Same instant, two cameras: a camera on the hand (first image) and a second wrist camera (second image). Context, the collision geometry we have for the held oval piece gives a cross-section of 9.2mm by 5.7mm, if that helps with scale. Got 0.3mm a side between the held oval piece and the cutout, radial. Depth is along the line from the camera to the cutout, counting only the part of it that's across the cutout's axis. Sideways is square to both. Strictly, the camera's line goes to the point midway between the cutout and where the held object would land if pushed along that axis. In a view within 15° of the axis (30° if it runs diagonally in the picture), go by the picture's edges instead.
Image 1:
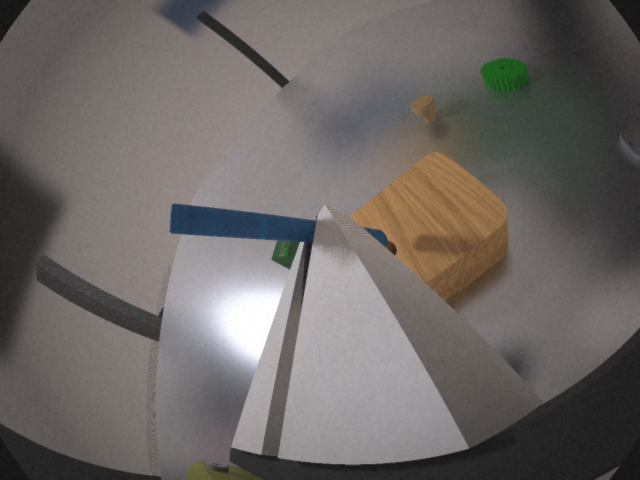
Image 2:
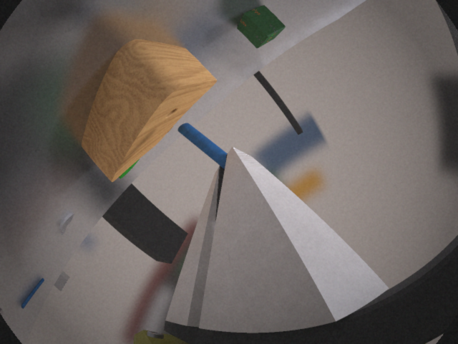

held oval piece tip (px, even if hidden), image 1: (381, 238)
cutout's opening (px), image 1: (389, 248)
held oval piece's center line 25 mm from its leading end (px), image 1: (342, 234)
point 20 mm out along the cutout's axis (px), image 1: (368, 227)
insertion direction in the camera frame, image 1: [0.65, 0.46, 0.61]
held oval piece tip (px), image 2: (183, 126)
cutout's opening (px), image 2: (171, 113)
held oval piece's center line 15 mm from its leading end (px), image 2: (203, 143)
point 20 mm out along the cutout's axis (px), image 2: (197, 140)
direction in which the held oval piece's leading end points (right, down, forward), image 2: [-0.77, -0.63, 0.10]
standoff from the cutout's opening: 9.7 mm
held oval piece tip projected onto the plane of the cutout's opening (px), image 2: (171, 113)
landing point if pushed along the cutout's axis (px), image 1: (391, 247)

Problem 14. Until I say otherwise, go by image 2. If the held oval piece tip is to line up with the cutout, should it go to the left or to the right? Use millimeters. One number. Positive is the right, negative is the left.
0.6

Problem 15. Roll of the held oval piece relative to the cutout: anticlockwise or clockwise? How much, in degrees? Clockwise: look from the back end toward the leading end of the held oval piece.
anticlockwise, 1°

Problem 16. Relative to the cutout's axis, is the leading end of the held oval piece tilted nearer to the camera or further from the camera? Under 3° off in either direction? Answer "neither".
further

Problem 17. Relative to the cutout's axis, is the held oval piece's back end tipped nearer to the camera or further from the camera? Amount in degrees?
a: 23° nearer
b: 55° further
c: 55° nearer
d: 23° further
a

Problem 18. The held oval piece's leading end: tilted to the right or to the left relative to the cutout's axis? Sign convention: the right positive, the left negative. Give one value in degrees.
-8

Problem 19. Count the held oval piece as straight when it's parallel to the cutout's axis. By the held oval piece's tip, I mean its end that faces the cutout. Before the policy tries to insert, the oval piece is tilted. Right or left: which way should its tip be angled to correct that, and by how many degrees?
Right, 8 degrees

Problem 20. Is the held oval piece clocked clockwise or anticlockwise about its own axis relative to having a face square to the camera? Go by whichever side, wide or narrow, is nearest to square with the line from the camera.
anticlockwise
